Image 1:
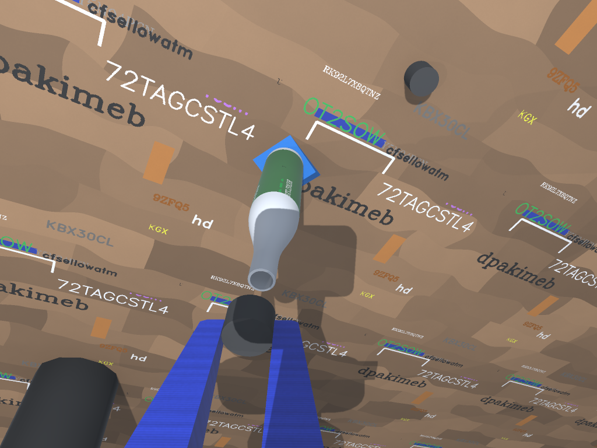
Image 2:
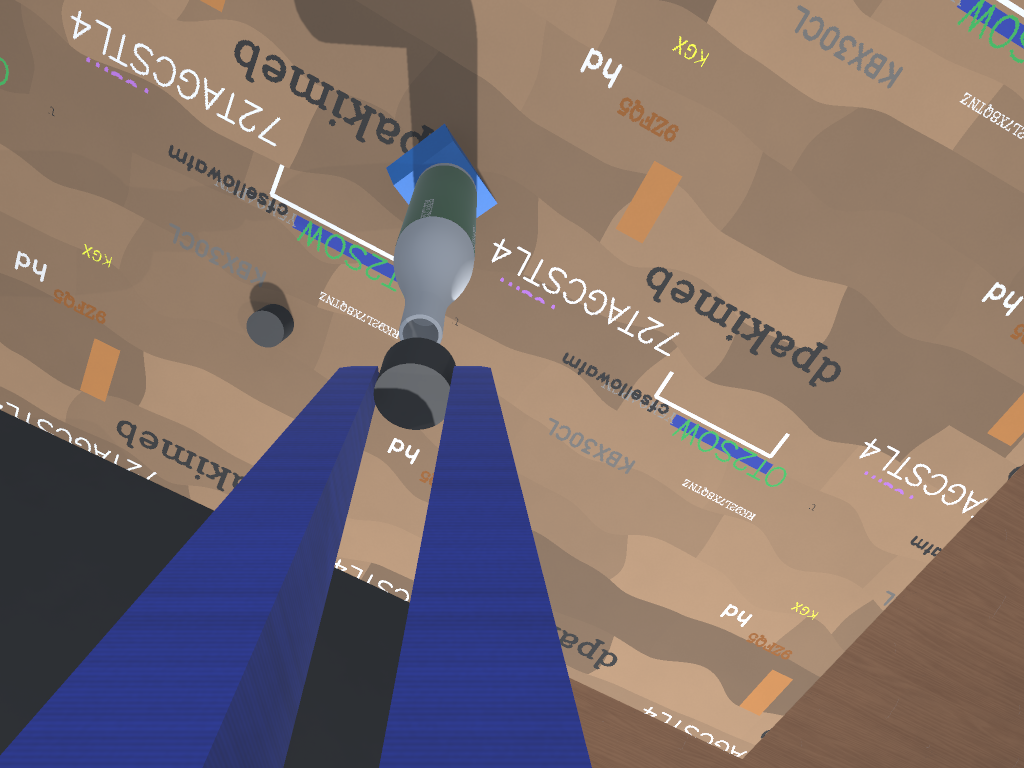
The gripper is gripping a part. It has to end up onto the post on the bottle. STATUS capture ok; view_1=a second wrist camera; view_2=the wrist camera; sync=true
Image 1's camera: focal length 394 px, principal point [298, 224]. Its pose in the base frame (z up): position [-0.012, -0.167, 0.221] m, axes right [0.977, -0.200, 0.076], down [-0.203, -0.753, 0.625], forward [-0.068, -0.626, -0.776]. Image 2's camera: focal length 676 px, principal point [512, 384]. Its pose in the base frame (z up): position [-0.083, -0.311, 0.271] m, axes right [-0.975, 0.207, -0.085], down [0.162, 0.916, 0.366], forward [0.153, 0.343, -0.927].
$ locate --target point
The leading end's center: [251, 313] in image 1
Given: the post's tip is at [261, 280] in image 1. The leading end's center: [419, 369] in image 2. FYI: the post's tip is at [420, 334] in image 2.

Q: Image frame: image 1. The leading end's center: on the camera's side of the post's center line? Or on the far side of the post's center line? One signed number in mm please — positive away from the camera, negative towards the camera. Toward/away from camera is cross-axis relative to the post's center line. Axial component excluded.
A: +1
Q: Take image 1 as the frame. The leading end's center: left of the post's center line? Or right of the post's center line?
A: Left
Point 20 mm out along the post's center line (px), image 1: [254, 318]
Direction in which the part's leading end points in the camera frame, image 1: [0.01, -0.48, 0.88]
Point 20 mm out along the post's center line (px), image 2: [412, 377]
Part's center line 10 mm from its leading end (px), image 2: [414, 394]
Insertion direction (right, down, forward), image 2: [-0.03, -0.52, 0.85]
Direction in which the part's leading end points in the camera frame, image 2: [0.00, -0.52, 0.85]
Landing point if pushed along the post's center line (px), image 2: [425, 333]
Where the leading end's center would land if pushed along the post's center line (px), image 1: [258, 281]
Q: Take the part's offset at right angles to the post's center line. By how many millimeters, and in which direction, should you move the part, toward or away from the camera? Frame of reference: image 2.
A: 1 mm away from the camera
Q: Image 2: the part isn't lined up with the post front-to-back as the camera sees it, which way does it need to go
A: back, away from the camera
